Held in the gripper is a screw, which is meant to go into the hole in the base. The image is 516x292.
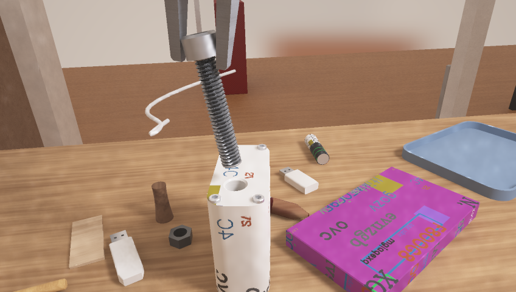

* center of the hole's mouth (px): (235, 184)
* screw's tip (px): (232, 163)
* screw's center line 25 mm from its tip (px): (221, 123)
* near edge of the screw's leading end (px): (232, 167)
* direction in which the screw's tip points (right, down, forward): [0.20, 0.91, 0.37]
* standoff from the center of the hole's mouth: 13 mm
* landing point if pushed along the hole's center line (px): (233, 182)
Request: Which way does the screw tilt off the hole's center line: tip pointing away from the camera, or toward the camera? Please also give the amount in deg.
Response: 5 deg toward
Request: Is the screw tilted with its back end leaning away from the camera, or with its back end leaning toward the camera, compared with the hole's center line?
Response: away
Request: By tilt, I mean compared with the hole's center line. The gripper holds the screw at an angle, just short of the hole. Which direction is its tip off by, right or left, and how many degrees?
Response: Right, 10 degrees
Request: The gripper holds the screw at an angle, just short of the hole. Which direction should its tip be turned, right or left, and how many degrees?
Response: Left, 10 degrees
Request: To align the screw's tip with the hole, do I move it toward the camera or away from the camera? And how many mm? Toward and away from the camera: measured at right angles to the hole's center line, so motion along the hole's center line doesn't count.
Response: 2 mm toward
